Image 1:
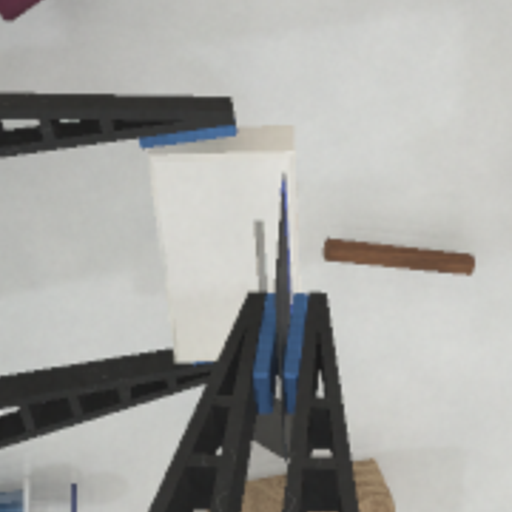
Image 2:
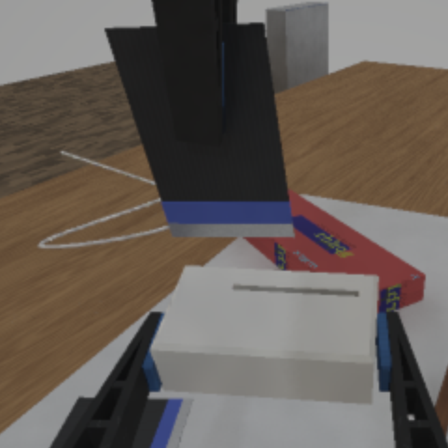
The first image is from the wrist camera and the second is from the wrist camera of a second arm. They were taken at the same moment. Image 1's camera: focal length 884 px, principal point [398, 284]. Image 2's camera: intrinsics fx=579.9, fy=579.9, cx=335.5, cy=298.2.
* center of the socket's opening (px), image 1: [263, 285]
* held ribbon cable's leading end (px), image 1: [287, 244]
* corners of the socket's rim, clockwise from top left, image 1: [254, 221], [263, 221], [271, 345], [263, 345]
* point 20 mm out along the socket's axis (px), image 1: [260, 338]
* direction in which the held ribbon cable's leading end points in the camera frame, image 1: [-0.09, -0.46, 0.88]
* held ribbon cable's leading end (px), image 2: [233, 236]
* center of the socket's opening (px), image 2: [296, 289]
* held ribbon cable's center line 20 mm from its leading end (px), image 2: [215, 162]
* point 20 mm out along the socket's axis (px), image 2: [290, 222]
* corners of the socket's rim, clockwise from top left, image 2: [234, 283], [359, 290], [359, 295], [232, 288]
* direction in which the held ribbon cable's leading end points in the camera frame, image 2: [0.06, 0.71, 0.70]
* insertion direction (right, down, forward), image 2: [0.01, 0.72, 0.69]
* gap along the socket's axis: 10.7 mm
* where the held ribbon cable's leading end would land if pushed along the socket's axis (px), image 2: [238, 270]
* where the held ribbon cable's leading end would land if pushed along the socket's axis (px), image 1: [287, 220]
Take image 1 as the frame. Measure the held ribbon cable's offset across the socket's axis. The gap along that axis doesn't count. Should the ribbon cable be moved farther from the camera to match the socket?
Yes
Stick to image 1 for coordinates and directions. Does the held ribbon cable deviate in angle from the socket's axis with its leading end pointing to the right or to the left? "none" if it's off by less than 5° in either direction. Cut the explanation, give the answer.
none
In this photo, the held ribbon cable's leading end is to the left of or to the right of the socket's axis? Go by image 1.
right
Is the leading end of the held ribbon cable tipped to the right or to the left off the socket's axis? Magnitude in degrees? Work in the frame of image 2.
right, 3°
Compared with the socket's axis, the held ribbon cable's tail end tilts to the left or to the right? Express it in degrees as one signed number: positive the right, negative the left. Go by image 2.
-3
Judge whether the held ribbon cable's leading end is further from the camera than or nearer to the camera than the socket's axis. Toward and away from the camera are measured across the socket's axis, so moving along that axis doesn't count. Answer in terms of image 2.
further
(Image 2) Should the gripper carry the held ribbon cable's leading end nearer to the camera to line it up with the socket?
yes
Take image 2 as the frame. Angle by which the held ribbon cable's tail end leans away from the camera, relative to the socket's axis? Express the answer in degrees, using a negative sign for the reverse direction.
0
